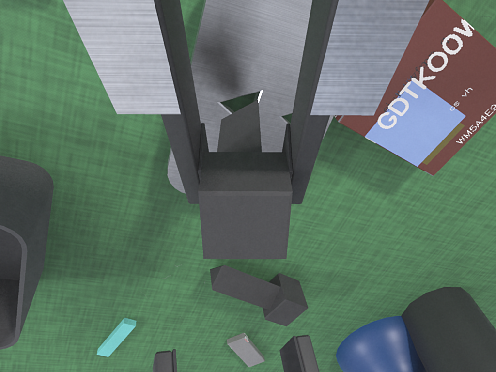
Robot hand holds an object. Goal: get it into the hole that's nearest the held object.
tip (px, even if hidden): (245, 118)
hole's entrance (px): (243, 108)
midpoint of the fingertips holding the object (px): (245, 182)
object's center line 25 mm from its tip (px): (245, 140)
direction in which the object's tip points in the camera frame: [0.00, -0.56, 0.83]
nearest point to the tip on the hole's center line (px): (249, 126)
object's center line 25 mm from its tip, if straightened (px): (253, 142)
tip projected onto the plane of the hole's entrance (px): (239, 100)
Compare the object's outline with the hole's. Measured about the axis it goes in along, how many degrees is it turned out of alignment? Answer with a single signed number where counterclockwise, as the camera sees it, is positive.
+17 degrees
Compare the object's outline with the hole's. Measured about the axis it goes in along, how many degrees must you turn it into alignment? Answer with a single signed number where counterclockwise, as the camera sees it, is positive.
-17 degrees
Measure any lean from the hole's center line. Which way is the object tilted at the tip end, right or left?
Right
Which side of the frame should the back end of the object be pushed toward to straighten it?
Right
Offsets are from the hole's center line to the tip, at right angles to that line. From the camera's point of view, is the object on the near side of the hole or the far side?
The near side.
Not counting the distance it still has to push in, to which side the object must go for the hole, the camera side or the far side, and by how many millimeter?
To the far side, 5.0 mm.
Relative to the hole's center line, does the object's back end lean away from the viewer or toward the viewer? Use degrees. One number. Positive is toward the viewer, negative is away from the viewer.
5
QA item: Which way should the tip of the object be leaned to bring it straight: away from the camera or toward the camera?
The tip should be leaned 5° toward the camera.
